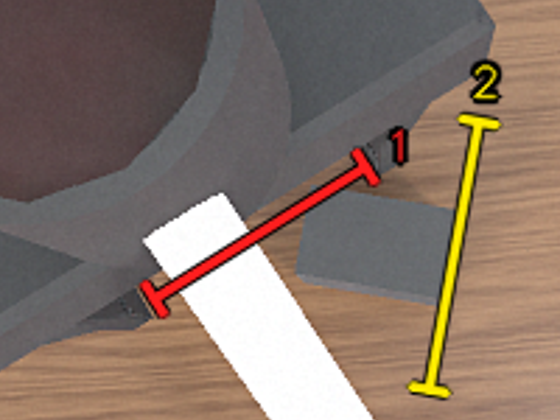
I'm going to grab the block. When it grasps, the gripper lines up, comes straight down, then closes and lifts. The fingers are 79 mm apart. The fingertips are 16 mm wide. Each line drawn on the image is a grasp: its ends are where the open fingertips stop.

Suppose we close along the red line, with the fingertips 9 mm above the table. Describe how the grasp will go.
A finger catches its edge, and pushes it aside.
